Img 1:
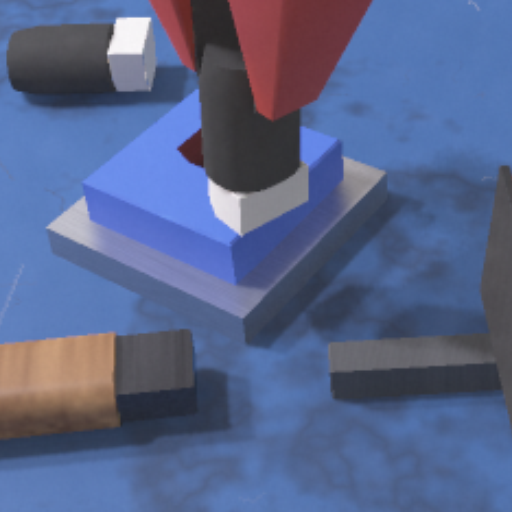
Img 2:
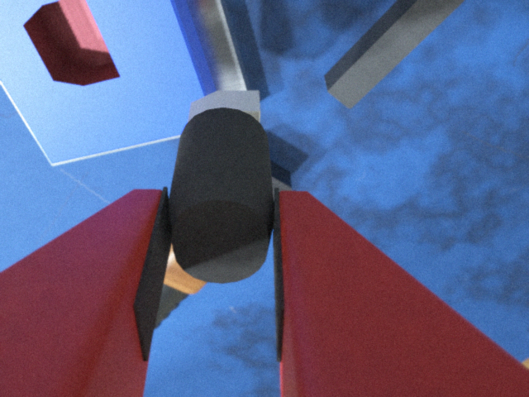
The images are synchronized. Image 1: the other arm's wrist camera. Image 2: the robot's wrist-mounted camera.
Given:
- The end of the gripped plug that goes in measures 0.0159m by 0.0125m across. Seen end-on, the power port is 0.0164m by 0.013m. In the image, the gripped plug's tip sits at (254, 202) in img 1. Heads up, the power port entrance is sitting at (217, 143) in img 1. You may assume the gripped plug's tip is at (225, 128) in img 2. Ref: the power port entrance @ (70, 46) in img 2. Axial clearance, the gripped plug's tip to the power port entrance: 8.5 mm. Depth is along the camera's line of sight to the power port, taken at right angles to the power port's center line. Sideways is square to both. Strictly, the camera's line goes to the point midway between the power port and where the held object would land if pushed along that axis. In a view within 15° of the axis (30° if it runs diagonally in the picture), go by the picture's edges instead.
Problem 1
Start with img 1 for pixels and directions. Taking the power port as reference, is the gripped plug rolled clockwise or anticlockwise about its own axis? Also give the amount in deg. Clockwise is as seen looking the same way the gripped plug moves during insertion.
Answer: 15° clockwise

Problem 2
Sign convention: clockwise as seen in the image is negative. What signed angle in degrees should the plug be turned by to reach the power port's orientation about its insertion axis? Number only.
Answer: 15

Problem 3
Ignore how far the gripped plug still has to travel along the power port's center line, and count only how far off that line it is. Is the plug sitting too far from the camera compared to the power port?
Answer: No

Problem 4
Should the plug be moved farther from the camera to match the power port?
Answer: Yes

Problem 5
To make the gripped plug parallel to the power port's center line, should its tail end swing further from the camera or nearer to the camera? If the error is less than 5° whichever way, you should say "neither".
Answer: neither

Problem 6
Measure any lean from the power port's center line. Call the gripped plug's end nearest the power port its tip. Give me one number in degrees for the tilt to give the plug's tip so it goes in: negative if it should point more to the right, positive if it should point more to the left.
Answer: -3°

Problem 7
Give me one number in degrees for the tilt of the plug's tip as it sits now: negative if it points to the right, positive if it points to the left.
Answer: +3°
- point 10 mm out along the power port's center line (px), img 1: (212, 104)
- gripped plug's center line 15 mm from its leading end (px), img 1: (251, 137)
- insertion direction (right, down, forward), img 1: [0.09, 0.77, 0.63]
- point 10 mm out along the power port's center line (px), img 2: (55, 70)
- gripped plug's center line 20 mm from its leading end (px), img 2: (222, 188)
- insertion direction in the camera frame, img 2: [-0.02, -0.64, 0.77]
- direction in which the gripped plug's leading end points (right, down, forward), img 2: [-0.04, -0.59, 0.81]
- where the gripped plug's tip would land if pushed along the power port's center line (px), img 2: (226, 106)
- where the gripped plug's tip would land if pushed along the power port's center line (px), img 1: (257, 237)

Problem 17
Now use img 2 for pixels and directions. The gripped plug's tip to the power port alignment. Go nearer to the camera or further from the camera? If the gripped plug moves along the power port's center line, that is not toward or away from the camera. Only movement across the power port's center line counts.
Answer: nearer

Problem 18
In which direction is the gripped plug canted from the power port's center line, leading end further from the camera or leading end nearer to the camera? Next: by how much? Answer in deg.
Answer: 4° further

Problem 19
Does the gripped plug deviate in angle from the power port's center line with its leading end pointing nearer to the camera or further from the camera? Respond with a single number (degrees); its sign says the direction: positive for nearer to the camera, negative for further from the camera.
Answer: -4
